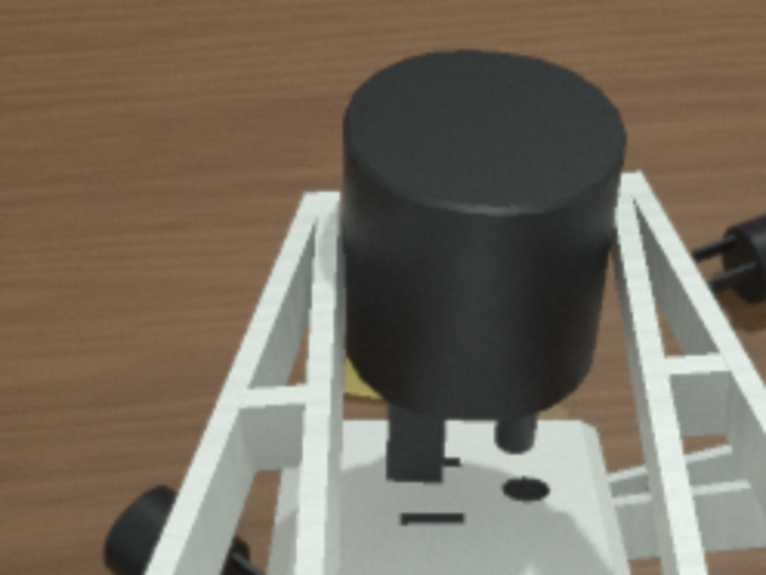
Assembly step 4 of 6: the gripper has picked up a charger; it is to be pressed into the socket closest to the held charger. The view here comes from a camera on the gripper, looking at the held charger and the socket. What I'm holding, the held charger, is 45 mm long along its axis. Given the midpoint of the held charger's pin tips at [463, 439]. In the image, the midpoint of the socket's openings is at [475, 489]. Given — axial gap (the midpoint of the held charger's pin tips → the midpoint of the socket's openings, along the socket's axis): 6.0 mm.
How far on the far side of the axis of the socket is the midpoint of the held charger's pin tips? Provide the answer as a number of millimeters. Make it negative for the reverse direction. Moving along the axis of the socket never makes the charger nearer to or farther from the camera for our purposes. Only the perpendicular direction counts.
1.0
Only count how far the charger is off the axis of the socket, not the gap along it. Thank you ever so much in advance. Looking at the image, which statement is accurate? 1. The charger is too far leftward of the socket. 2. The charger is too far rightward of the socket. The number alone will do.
1
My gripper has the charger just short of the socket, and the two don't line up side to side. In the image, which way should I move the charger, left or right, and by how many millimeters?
Right, 1.7 mm
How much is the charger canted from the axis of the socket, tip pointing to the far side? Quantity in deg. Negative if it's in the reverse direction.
19.8
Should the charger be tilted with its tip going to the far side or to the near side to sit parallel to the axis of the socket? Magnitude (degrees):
19.8° to the near side
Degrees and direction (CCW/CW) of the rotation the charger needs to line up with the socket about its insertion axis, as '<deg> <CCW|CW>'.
3.7 CCW
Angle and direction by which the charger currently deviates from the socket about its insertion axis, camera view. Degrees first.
3.7° clockwise
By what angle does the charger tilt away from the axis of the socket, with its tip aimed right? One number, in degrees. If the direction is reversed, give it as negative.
-1.4
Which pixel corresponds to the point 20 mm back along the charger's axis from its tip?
[472, 314]
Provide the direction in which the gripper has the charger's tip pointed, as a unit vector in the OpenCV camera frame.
[-0.11, 0.75, 0.65]
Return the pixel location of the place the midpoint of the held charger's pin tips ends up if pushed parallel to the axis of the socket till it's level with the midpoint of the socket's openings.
[461, 484]
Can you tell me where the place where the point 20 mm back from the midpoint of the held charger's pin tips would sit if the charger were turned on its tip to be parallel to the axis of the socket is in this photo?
[469, 279]
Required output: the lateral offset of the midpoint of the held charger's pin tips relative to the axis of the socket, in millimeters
1.9
